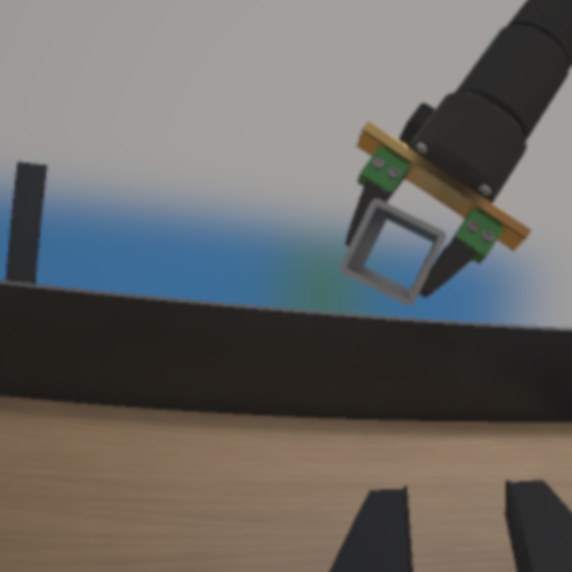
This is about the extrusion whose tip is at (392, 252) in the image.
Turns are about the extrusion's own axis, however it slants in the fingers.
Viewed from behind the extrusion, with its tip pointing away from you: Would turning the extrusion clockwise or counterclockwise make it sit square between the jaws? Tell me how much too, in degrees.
8 deg counterclockwise
